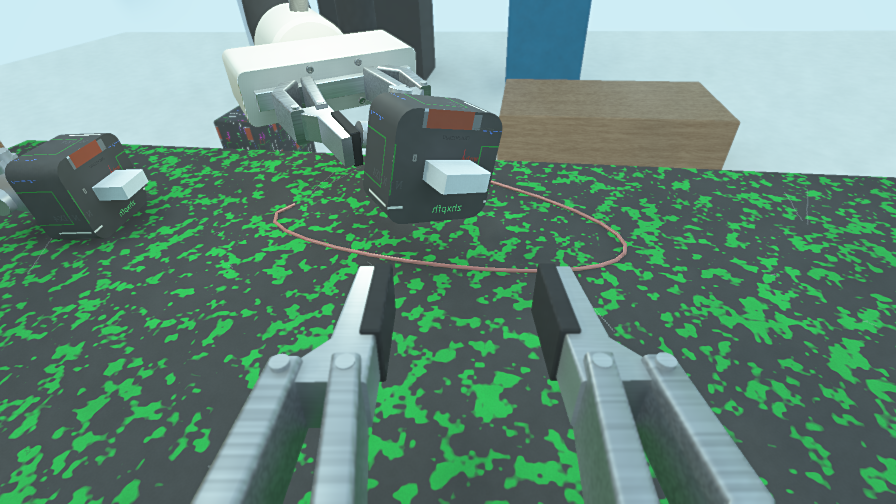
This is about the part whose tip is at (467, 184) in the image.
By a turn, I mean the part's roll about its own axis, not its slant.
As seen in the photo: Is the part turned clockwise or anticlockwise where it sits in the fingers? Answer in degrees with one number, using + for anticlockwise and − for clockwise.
-14
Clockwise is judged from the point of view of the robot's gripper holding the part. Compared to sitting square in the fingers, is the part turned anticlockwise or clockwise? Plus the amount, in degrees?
14° anticlockwise
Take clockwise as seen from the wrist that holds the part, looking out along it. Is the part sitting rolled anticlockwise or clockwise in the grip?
Anticlockwise
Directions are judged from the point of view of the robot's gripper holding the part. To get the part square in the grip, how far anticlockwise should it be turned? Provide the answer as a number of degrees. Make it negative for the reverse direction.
-14
